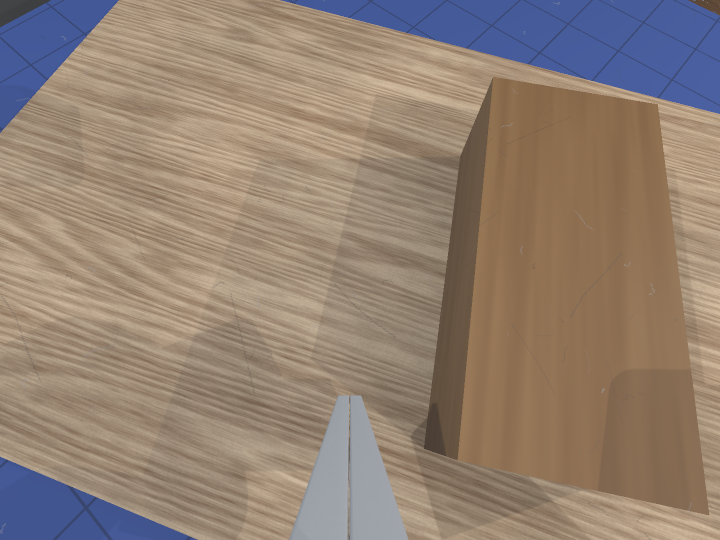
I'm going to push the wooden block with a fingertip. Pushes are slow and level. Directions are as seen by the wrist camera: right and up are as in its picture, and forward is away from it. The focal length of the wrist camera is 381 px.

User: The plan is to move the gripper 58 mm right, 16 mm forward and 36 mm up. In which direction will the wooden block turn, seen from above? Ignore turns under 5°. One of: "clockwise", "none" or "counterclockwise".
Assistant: counterclockwise
